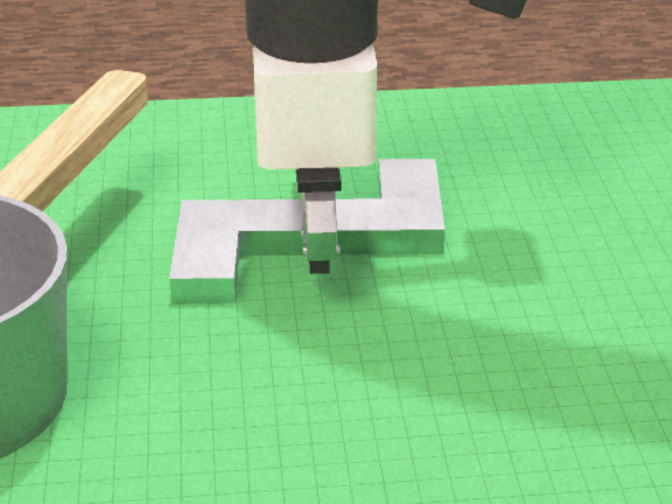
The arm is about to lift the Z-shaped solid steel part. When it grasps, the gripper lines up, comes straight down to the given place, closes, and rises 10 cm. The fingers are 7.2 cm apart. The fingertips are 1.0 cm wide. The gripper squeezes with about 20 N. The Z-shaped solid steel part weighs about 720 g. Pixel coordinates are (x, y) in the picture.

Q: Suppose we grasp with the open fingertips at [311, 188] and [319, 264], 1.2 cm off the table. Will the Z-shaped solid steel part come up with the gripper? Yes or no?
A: Yes
